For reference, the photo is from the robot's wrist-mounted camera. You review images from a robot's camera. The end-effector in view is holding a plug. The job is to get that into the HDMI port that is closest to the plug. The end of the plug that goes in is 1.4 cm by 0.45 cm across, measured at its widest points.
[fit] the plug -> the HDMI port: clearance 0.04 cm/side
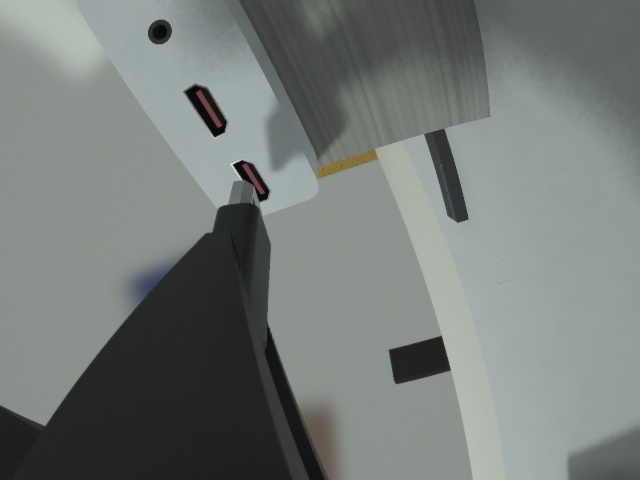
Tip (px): (249, 200)
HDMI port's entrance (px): (253, 181)
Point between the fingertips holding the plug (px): (240, 279)
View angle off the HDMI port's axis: 34.4°
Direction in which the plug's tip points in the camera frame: [-0.04, -0.80, 0.60]
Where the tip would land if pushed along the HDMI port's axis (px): (255, 175)

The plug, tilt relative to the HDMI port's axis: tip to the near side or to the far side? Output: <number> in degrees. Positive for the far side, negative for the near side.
-6.0

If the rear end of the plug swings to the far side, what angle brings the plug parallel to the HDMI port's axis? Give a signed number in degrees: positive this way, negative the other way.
-6.0

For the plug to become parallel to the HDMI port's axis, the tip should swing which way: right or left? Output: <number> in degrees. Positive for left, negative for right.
-2.2

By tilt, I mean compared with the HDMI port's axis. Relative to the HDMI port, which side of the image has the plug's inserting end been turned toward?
Left

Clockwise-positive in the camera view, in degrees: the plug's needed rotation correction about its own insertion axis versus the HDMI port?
-16.8°

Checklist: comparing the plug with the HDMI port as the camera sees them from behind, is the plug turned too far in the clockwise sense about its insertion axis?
Yes

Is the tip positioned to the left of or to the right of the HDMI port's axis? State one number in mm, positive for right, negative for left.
0.2

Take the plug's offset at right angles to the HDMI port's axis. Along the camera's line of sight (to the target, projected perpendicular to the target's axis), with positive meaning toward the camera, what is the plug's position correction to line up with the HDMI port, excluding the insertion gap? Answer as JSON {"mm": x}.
{"mm": -1.8}

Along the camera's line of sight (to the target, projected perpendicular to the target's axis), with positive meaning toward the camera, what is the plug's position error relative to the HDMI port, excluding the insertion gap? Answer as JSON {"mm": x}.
{"mm": 1.8}
